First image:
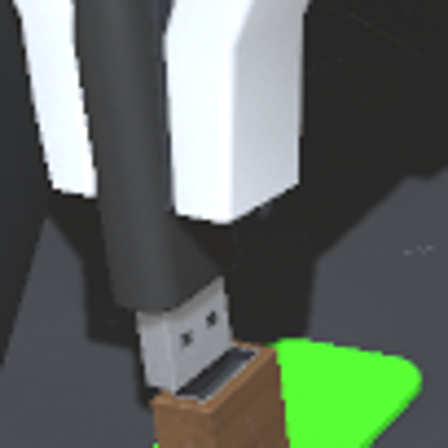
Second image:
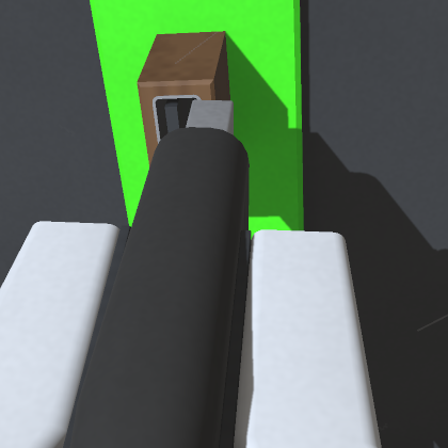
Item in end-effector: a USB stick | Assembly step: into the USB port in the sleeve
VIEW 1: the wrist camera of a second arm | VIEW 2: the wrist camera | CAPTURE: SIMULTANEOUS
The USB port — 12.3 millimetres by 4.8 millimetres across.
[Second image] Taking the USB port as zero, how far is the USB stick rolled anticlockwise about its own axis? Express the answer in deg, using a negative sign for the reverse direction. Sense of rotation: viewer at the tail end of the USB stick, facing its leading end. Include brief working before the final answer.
Across its leading end, its midline runs from [194, 148] to [233, 150]
Matched to the USB port, that would run from [194, 150] to [233, 148]
So it's rolled about 4° clockwise
=> -4

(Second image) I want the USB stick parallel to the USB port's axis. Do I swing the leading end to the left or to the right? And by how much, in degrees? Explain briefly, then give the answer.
Leading end at [213, 149]
30 mm back along its center line: [181, 317]
If it were straight, that would be at [178, 317]
The difference has a component of 2.8 px to the right
At about 11.81 px/mm, that's 2.8 / 11.81 = 0.2 mm
Its tail end leans asin(0.2 / 30) = 0° that way
=> 0°

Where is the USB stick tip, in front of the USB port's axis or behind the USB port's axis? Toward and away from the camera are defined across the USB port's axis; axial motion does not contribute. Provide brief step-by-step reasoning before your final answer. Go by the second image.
The second image: leading end at [213, 149], USB port at [182, 149]
The first image: leading end at [190, 366], USB port at [215, 372]
Let g be the gap along the axis, d the offset away from the second image's camera, and s the offset to the right in the second image
s ≈ 3.4 mm
In the second image it looks -0.9 mm out along the axis: 0.48 g + 0.87 d - 0.03 s = -0.9
In the first image it looks 1.2 mm out along the axis: 0.87 g + 0.3 d + 0.39 s = 1.2
Solving: g = 0.2 mm, d = -1.0 mm
=> In front

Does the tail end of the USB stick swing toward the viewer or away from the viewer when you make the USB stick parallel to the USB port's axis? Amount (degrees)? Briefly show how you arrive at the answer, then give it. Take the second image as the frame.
Leading end at [213, 149]
30 mm back along its center line: [181, 317]
If it were straight, that would be at [178, 317]
The difference has a component of 0.8 px toward the viewer
At about 9.02 px/mm, that's 0.8 / 9.02 = 0.1 mm
Its tail end leans asin(0.1 / 30) = 0° that way
=> 0°
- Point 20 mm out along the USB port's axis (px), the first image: [195, 227]
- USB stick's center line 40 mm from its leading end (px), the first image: [146, 69]
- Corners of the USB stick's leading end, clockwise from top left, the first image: [146, 386], [204, 340], [233, 346], [176, 393]
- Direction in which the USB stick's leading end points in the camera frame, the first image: [0.07, 0.91, 0.42]
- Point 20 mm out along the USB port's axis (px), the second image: [155, 249]
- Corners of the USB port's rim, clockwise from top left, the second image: [154, 99], [198, 97], [208, 195], [168, 196]
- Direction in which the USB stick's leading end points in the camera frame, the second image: [0.09, -0.63, 0.77]
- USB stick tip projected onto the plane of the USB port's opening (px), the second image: [214, 148]
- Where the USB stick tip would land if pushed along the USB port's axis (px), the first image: [190, 367]

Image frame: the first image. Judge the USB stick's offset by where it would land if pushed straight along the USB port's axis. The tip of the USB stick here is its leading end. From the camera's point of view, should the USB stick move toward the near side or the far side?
Toward the near side.

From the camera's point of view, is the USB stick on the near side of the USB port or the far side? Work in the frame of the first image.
The far side.
